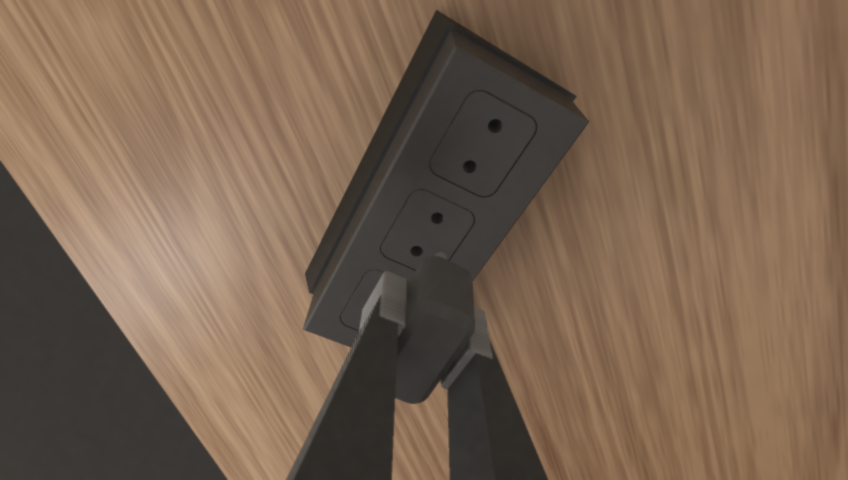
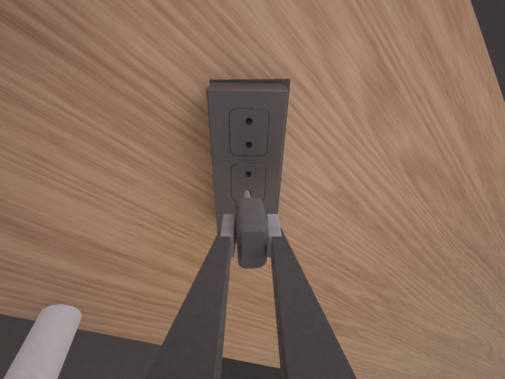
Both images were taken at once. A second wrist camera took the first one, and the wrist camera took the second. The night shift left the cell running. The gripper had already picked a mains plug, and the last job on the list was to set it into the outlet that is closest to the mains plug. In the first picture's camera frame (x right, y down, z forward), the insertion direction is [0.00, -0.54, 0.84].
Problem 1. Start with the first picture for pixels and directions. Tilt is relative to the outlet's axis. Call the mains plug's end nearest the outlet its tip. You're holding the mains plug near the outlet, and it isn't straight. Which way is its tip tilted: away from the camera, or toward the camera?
away
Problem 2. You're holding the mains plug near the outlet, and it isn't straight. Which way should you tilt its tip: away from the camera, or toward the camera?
toward
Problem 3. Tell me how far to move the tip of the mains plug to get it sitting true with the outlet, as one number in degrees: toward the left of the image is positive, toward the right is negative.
3°
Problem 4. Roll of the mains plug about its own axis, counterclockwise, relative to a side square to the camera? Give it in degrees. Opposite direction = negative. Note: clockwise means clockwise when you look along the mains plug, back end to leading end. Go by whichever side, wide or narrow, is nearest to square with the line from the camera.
-23
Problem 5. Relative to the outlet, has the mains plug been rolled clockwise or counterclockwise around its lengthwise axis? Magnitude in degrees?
Counterclockwise, 1°
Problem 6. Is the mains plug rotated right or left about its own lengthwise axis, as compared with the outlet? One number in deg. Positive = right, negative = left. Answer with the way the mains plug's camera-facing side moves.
-1
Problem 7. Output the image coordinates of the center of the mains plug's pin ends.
[429, 275]
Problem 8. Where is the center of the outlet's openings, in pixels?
[426, 235]
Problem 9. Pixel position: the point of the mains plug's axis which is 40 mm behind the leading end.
[422, 341]
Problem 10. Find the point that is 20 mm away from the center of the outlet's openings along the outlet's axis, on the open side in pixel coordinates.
[426, 261]
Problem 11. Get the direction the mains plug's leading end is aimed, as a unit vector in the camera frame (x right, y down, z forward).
[0.06, -0.45, 0.89]
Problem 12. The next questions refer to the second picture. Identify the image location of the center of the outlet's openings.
[248, 183]
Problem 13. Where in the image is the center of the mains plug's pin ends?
[246, 202]
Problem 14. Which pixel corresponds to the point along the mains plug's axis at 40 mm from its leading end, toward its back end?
[251, 239]
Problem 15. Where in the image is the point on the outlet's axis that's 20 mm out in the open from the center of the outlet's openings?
[248, 196]
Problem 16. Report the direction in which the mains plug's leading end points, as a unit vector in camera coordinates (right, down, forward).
[-0.09, -0.58, 0.81]
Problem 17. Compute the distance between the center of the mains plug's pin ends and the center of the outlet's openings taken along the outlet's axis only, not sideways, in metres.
0.0287 m
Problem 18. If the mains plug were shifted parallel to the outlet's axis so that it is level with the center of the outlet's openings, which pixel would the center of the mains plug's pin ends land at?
[247, 183]
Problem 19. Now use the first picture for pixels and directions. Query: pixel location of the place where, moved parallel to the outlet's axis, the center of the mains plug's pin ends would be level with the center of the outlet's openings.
[428, 236]
